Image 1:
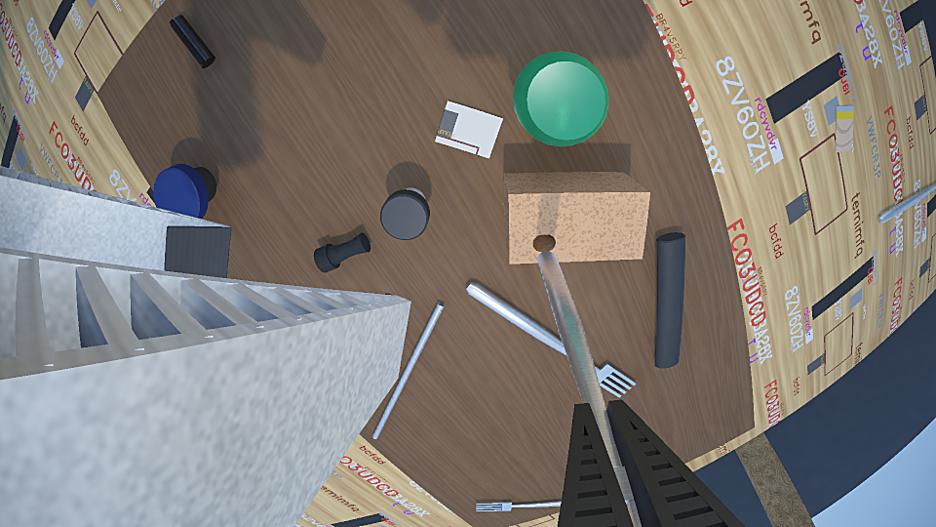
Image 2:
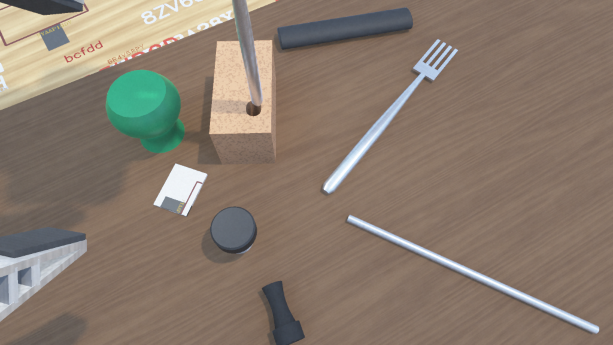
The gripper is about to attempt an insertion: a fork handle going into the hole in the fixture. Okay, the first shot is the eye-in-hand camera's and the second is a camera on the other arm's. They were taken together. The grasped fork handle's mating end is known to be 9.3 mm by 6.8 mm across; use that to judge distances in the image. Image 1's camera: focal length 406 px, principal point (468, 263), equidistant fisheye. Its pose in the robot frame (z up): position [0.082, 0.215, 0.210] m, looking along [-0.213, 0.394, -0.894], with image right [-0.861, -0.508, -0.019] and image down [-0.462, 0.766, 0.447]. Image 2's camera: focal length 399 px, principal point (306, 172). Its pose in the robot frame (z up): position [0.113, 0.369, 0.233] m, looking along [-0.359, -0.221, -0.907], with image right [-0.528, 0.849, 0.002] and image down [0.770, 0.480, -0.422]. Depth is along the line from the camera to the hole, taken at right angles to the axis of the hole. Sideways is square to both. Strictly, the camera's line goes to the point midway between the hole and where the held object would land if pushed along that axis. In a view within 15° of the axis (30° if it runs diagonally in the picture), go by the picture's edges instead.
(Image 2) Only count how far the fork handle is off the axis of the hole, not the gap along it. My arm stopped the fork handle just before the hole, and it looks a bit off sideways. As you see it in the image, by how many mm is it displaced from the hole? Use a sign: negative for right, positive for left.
-3.2 mm

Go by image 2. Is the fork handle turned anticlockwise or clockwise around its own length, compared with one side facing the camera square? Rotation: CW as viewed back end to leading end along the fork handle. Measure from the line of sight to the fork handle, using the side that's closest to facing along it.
clockwise

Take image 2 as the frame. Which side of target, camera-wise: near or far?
Near.

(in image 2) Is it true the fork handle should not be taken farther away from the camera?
No

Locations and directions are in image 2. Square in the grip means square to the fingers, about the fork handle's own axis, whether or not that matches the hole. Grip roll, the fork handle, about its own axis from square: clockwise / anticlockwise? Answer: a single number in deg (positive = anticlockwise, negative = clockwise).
0
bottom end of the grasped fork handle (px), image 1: (545, 254)
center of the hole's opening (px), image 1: (544, 243)
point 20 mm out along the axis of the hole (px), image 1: (550, 260)
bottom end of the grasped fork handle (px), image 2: (257, 102)
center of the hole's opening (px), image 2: (253, 108)
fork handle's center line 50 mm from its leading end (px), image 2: (246, 43)
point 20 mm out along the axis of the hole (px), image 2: (249, 88)
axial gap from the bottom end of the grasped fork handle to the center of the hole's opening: 6.5 mm
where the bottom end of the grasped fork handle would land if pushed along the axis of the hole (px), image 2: (259, 108)
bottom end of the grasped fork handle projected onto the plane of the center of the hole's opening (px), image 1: (543, 249)
